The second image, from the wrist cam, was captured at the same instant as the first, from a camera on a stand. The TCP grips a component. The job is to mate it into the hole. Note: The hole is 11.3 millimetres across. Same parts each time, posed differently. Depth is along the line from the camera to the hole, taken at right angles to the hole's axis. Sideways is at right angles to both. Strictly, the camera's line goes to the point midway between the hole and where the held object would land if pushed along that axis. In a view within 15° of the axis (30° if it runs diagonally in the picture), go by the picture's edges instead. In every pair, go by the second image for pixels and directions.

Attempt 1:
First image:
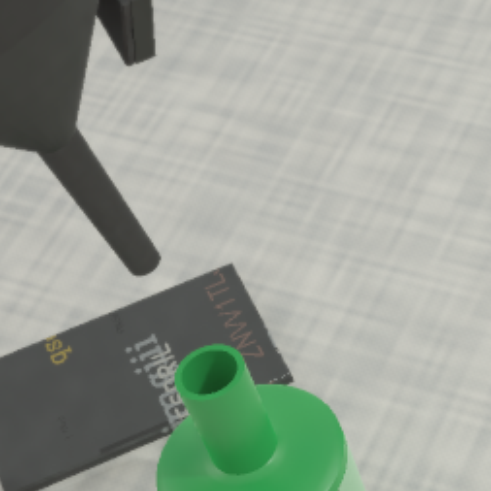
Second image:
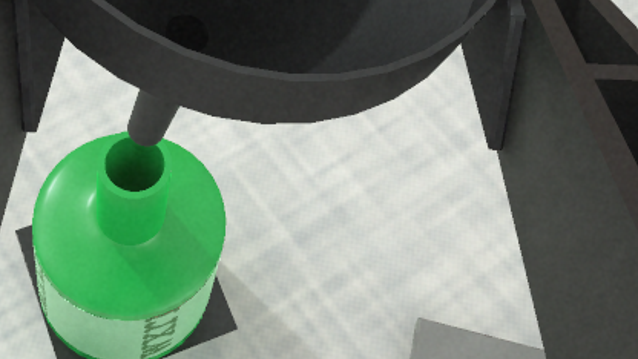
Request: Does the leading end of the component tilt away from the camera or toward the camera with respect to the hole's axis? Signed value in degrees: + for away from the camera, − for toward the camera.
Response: +1

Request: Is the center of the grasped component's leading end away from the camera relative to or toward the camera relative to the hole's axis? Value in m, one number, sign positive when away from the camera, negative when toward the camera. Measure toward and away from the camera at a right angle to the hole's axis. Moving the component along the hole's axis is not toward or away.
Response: -0.006

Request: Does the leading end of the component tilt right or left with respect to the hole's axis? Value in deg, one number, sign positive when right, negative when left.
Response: -8
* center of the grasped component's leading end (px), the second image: [146, 128]
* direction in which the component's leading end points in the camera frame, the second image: [-0.26, 0.52, 0.81]

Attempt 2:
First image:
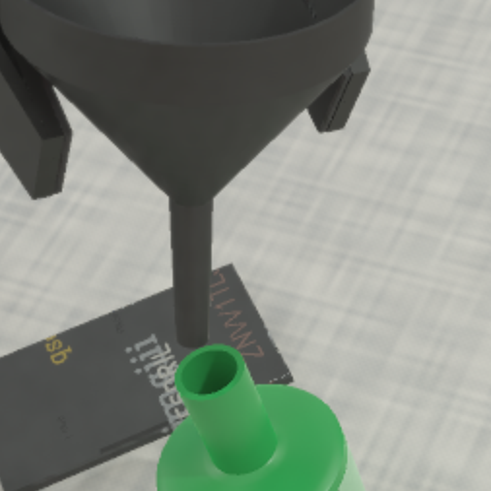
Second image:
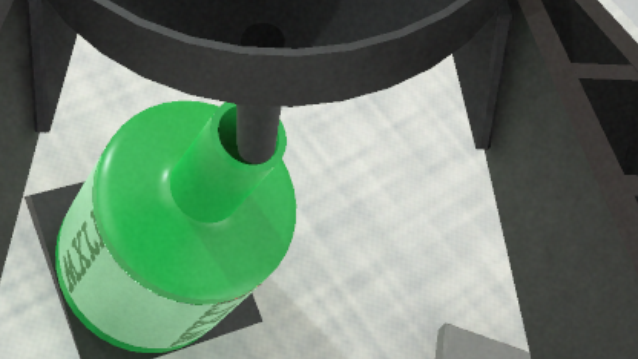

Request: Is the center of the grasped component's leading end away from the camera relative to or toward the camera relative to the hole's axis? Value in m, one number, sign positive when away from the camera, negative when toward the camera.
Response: -0.004

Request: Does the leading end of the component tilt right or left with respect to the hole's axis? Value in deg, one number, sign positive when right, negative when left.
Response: +16
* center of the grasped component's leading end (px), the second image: [256, 146]
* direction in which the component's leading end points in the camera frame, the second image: [-0.04, 0.57, 0.82]
